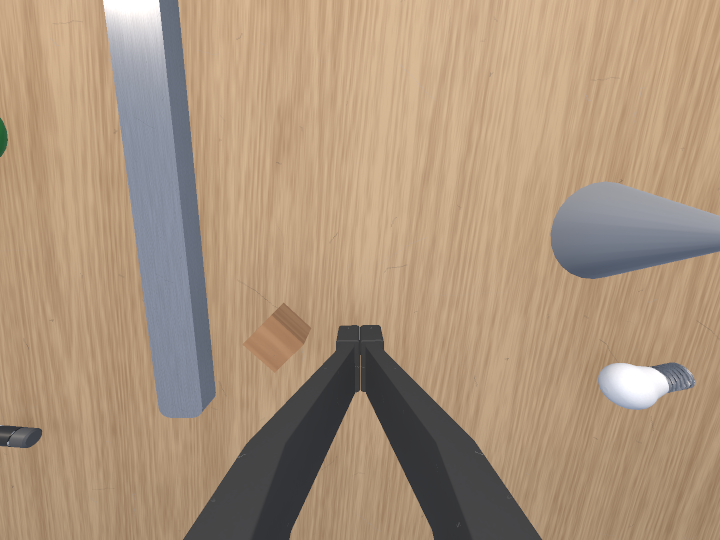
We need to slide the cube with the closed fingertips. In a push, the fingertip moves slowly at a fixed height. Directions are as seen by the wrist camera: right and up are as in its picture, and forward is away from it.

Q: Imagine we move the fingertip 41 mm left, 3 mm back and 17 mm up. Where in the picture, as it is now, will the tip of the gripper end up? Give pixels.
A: [282, 318]

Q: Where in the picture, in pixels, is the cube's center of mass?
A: [279, 335]

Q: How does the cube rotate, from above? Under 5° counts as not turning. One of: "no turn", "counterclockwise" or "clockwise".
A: counterclockwise

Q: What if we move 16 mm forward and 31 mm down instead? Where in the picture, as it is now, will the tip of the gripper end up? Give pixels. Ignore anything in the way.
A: [360, 393]

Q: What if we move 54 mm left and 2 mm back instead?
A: [257, 349]

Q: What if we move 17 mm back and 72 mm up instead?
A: [360, 207]
